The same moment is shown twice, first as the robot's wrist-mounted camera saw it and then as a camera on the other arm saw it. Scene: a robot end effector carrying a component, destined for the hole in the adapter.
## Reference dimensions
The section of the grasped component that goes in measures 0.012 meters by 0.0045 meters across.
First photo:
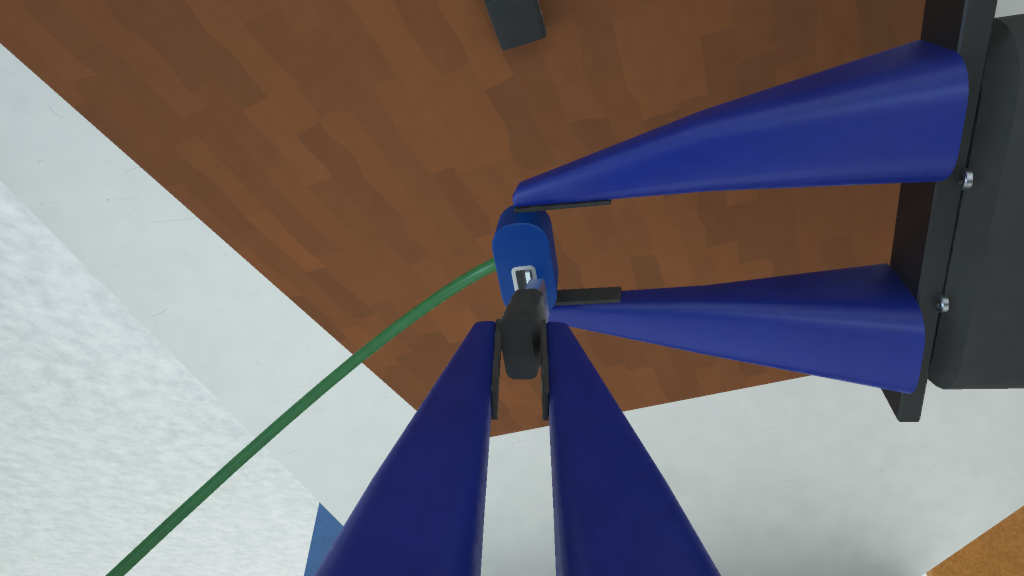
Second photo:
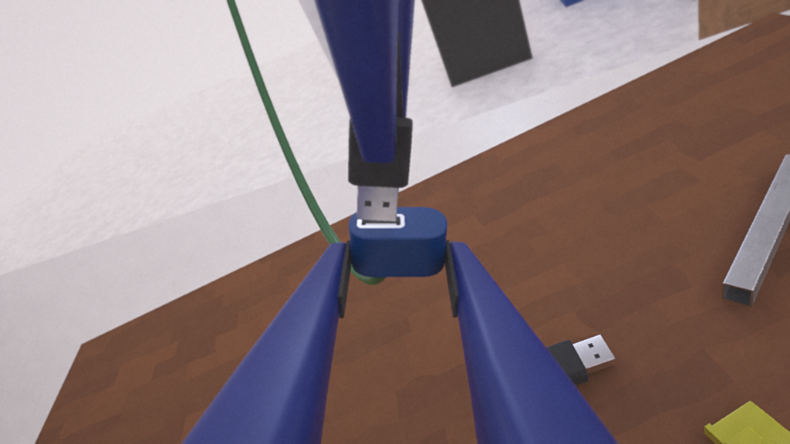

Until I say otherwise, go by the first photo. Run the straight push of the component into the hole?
No. Swing the component's back end 7° right and 2° to the far side, pivoting on its tip. Shift the component 4.2 mm left. Then slide it straight in.
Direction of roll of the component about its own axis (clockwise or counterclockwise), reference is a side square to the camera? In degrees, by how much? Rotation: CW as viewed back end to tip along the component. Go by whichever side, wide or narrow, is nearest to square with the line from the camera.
28° counterclockwise
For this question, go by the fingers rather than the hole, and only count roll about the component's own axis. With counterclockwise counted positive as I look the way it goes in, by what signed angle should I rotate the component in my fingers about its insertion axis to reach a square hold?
-9°
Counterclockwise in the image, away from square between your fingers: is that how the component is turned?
Yes
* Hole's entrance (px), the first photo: (526, 288)
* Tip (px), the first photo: (539, 297)
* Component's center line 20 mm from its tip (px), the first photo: (525, 330)
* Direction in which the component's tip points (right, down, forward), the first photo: [0.22, -0.42, 0.88]
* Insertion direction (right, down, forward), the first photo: [0.10, -0.48, 0.87]
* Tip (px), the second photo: (376, 217)
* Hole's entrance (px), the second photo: (381, 221)
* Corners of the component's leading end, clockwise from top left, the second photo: (357, 212), (396, 214), (396, 222), (356, 219)
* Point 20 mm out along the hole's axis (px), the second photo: (379, 165)
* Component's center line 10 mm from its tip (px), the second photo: (378, 187)
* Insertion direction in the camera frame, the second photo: [0.01, 0.80, 0.60]
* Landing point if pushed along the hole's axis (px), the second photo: (377, 228)
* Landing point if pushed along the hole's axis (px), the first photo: (540, 290)
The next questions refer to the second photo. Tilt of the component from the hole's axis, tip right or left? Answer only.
Left
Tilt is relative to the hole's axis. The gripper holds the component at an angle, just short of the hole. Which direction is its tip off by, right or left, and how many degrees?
Left, 4 degrees
